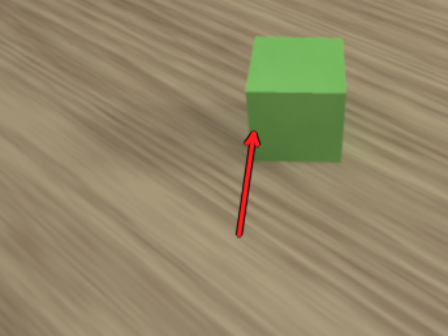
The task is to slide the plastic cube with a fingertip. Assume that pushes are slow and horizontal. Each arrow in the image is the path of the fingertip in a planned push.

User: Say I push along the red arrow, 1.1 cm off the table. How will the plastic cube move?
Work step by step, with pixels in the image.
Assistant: The push goes from (239, 234) to (253, 133).
In the image, it goes mostly up.
The center of mass is at (297, 99). Projected to the push's height, it's at (297, 114).
The push's line passes left of the center of mass.
Pushing up, left of the center of mass, turns it clockwise.
Answer: It slides, and turns clockwise by about 20° (seen from above).
